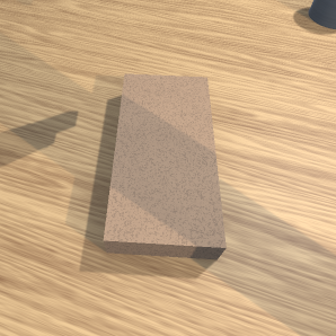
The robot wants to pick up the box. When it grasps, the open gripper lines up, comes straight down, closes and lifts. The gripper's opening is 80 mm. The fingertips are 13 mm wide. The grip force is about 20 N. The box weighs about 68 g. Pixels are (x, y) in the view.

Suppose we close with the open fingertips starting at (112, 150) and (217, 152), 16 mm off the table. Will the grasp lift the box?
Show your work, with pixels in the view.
Way in: clear.
The fingers overlap it by 9 mm from their tips.
Width at the pads: 72 mm
Once gripped, the pads press on it head-on.
Weight: about 68 g
Center of mass: (164, 152), 1 mm horizontally from the middle of where it's gripped
The pads can hold that.
Answer: Yes.
